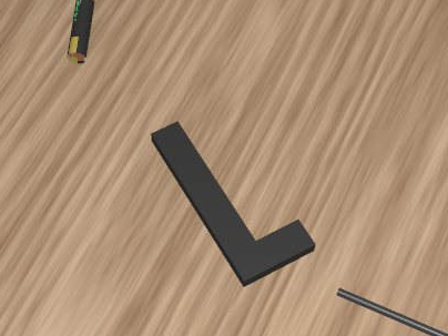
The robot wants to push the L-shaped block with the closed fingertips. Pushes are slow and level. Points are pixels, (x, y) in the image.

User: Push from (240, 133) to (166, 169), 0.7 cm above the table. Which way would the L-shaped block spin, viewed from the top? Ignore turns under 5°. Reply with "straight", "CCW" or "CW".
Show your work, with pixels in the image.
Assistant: In the image, it goes mostly left.
The center of mass is at (224, 210).
The push's line passes above the center of mass.
Pushing left, above the center of mass, turns it counterclockwise.
Answer: CCW
